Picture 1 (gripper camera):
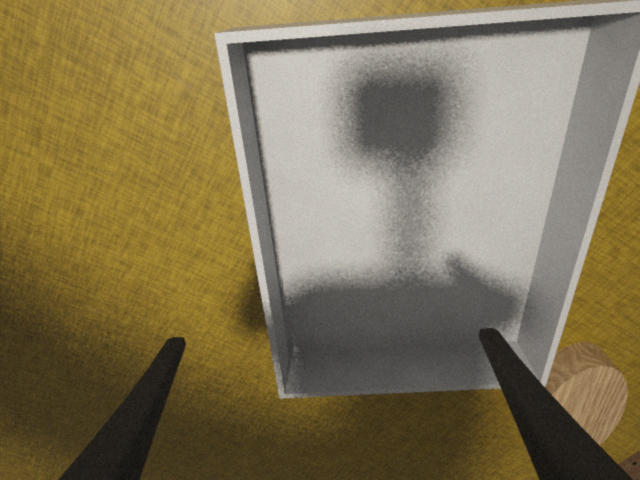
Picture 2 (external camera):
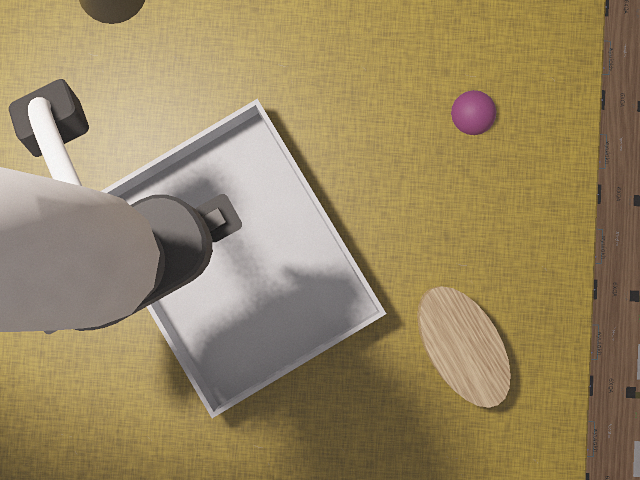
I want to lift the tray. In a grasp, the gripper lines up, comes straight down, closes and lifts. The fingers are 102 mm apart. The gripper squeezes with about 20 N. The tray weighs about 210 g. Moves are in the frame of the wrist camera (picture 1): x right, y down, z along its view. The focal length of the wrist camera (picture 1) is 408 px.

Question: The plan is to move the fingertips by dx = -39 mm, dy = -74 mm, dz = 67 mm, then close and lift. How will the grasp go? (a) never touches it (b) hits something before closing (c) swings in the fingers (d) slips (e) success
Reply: e

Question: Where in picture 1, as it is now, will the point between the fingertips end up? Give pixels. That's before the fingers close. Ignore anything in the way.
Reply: [250, 161]

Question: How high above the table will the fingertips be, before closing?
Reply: 23 mm
